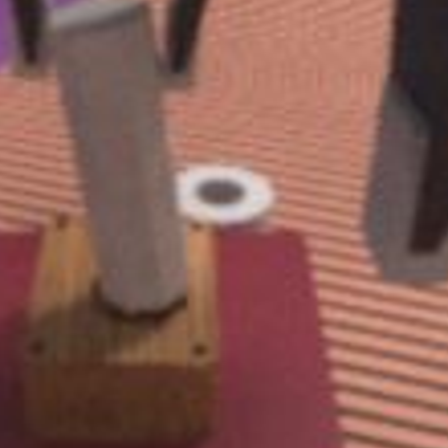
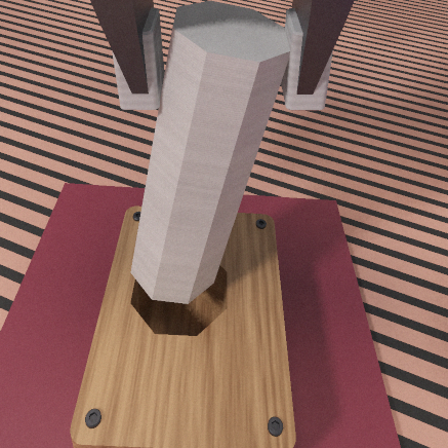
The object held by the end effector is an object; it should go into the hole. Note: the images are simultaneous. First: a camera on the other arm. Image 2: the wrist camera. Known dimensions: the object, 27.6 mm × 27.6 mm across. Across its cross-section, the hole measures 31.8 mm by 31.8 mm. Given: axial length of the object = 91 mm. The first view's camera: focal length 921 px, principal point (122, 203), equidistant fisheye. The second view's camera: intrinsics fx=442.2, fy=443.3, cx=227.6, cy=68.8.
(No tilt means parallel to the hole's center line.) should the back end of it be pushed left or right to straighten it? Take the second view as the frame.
left
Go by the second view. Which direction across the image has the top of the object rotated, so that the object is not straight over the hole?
Right
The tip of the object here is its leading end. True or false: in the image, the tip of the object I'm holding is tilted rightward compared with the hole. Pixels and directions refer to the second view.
False
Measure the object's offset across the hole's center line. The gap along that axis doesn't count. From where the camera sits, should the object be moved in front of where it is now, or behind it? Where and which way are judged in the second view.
in front
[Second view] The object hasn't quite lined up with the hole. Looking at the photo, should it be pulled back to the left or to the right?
It should be pulled back to the right.
